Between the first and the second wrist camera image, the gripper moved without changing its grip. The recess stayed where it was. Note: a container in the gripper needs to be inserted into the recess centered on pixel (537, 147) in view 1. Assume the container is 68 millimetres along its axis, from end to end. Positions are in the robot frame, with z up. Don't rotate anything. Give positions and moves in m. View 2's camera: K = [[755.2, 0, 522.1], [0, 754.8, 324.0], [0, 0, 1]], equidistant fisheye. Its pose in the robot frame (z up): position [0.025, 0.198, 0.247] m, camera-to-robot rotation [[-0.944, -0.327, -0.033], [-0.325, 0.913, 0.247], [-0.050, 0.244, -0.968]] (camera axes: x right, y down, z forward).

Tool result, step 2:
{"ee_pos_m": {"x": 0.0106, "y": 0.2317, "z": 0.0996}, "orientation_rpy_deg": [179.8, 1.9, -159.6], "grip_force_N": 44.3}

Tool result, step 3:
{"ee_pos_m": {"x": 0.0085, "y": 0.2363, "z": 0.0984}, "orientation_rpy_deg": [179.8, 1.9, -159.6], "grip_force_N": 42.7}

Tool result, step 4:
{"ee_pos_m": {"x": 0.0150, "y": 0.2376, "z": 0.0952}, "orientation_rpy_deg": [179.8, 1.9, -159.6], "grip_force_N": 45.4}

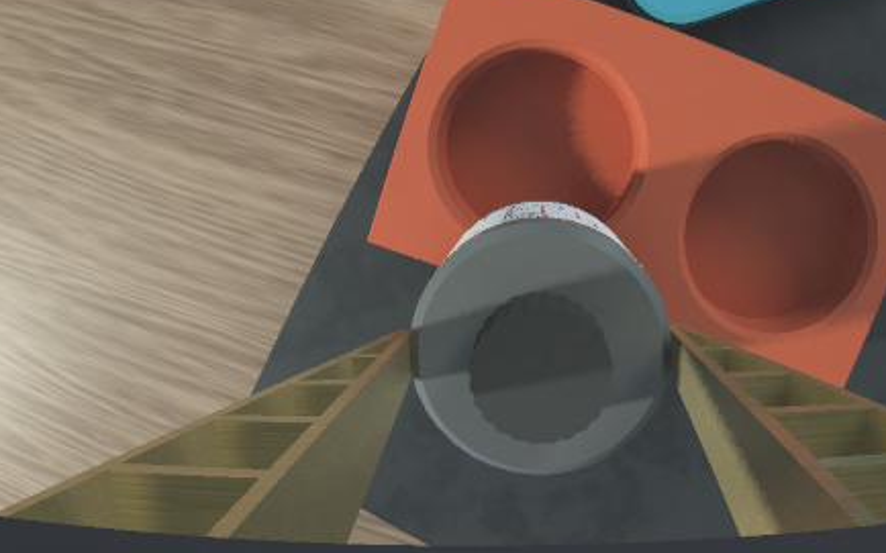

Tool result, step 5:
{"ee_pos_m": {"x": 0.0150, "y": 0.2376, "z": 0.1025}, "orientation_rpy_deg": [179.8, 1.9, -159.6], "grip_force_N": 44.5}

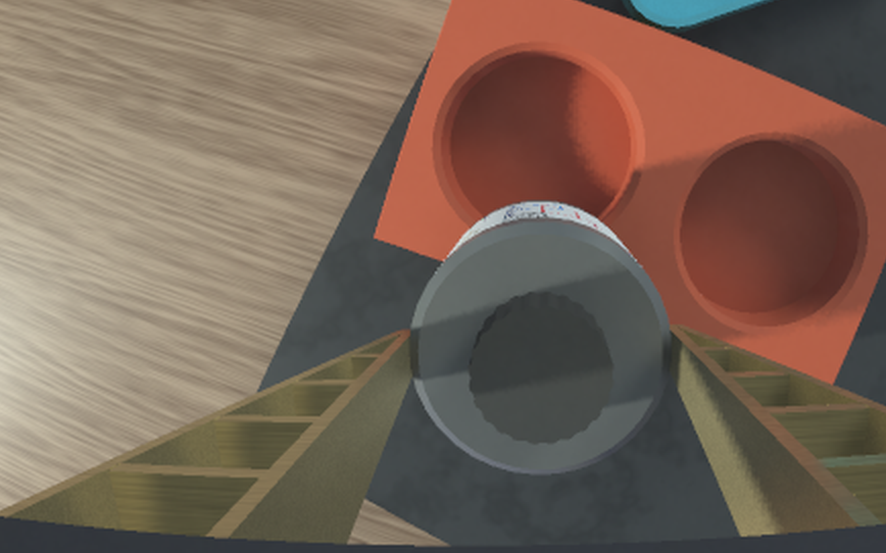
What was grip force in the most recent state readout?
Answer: 44.5 N
